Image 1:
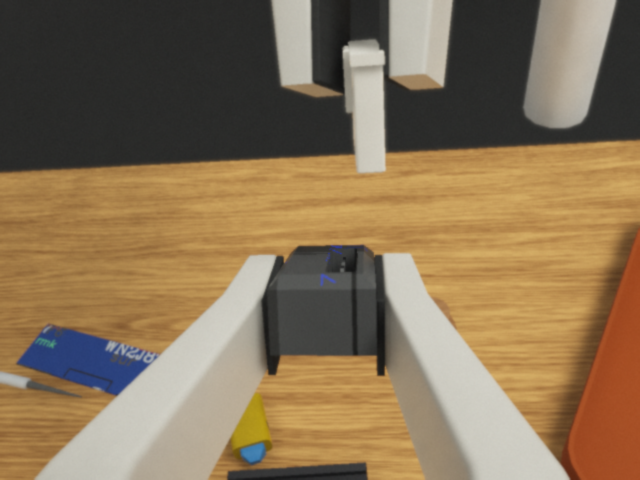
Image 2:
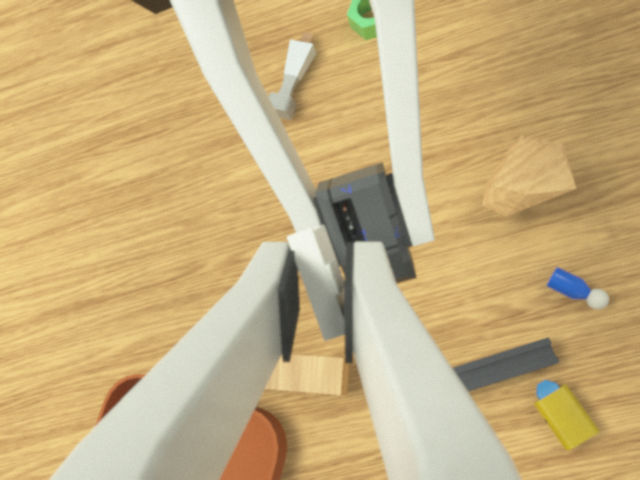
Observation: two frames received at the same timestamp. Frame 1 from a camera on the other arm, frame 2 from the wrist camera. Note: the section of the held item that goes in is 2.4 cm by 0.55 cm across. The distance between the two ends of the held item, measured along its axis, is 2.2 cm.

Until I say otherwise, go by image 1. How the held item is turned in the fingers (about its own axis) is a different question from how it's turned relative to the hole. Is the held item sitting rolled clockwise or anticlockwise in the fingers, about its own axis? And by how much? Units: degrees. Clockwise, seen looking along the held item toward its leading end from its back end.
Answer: anticlockwise, 19°

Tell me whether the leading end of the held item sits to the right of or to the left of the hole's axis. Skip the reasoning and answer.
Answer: right

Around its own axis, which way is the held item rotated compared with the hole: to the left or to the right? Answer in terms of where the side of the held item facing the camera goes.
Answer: right

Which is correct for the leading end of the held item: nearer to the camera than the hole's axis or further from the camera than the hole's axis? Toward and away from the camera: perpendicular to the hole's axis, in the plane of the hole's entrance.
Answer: nearer

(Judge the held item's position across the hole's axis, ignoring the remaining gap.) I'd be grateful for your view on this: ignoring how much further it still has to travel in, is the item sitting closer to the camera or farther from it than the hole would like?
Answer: closer

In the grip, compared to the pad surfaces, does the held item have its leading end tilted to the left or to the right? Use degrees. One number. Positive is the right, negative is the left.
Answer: -4

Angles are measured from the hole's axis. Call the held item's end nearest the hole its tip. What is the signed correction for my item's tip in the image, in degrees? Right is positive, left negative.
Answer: -2°

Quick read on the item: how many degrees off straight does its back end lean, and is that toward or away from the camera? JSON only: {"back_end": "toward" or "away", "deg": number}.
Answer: {"back_end": "toward", "deg": 14}

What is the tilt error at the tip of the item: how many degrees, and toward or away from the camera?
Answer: 14° away from the camera

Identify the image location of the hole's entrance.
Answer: [342, 259]

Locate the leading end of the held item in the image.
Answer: [368, 156]

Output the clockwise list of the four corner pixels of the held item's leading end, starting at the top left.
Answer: [353, 142], [377, 141], [385, 172], [356, 174]

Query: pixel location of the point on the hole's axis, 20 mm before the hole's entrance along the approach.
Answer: [340, 167]

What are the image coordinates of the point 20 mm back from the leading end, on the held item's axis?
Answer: [364, 57]

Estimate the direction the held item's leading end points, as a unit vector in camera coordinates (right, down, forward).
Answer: [0.07, 0.91, 0.40]

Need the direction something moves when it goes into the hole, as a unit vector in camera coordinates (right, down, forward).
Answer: [0.03, 0.98, 0.18]

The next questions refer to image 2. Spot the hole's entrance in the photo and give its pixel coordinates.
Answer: [354, 238]

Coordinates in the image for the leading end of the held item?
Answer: [329, 270]

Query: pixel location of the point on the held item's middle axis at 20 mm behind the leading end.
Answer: [319, 283]

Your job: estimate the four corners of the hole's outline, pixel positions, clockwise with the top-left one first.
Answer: [331, 203], [351, 197], [376, 271], [356, 277]

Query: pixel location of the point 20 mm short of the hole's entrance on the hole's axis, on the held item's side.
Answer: [351, 262]

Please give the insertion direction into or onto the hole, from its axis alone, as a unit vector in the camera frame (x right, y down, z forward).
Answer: [0.08, -0.33, 0.94]

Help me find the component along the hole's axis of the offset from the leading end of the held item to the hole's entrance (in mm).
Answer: 22.3 mm

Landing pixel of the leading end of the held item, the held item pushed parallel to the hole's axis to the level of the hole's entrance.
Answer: [334, 242]

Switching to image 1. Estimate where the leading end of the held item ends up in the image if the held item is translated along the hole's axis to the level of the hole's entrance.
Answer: [369, 259]
